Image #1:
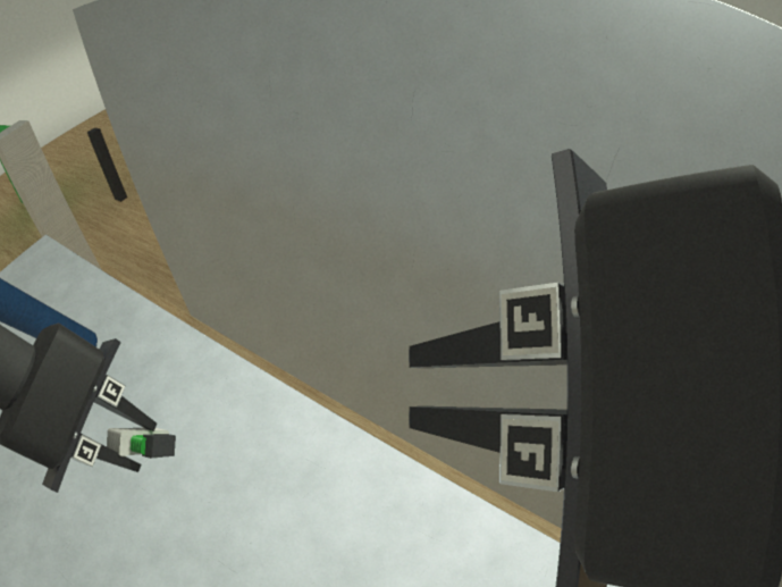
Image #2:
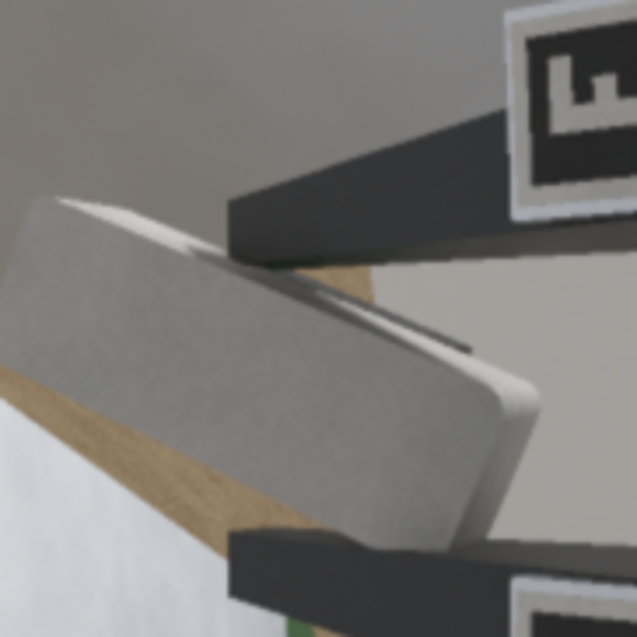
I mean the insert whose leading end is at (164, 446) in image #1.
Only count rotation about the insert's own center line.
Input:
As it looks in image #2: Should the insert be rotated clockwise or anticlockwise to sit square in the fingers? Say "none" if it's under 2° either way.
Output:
anticlockwise
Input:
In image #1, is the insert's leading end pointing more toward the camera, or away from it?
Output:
toward
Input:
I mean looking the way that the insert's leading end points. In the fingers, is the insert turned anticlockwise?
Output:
no
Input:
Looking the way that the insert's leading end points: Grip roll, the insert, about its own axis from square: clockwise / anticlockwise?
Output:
clockwise
